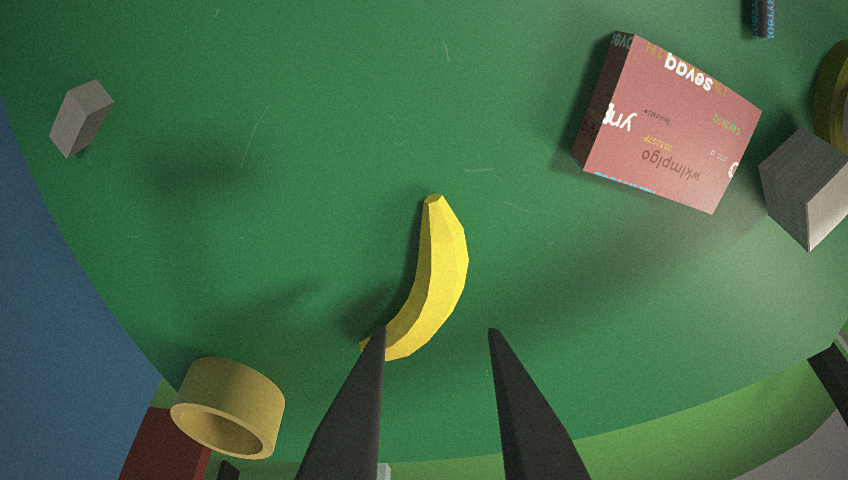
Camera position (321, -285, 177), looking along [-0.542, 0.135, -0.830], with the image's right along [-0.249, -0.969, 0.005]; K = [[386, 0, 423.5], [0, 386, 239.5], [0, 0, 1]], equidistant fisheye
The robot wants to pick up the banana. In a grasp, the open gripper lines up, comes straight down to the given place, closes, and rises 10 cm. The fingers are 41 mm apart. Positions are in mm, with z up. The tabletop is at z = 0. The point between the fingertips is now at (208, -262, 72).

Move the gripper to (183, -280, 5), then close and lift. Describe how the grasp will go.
A finger hits the banana on the way in.

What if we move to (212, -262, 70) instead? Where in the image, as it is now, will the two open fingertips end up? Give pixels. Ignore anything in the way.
(383, 318) and (485, 320)

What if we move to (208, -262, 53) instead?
(389, 298) and (482, 300)
